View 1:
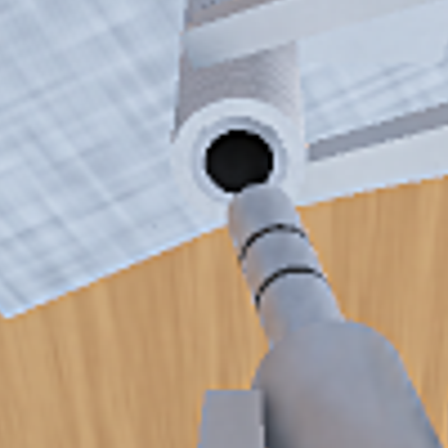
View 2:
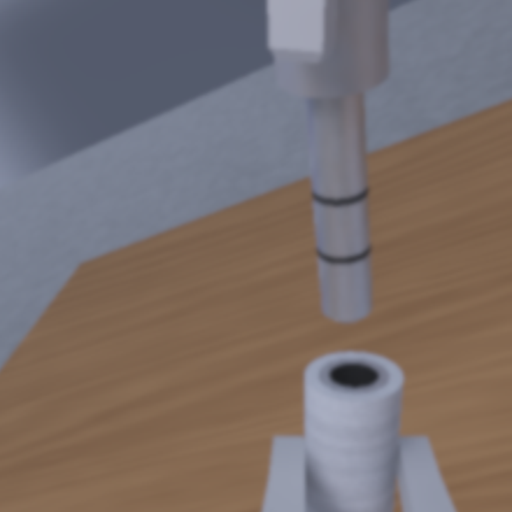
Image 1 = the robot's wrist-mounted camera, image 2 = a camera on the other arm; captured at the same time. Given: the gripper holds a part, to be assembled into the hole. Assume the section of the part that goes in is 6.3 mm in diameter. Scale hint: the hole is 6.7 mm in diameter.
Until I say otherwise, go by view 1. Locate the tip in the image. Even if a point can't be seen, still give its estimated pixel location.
x=258, y=211

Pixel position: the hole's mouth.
x=239, y=162

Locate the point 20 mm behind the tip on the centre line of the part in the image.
x=302, y=321

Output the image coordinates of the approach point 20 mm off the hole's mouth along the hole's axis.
x=238, y=253

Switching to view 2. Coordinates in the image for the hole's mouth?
x=354, y=375

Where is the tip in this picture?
x=347, y=312

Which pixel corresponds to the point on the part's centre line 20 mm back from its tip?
x=338, y=164

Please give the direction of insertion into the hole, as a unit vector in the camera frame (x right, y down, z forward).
[0.00, 0.86, 0.51]

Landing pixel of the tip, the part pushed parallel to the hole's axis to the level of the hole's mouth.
x=345, y=381

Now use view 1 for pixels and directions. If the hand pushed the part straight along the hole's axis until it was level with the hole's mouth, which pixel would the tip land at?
x=257, y=168

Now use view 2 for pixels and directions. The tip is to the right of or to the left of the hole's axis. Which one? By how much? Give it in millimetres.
1.1 mm left

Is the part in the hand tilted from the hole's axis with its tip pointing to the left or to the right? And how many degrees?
5° right

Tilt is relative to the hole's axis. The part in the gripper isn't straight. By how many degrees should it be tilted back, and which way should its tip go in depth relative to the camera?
9°, tip toward the camera

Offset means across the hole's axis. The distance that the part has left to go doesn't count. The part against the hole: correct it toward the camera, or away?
away
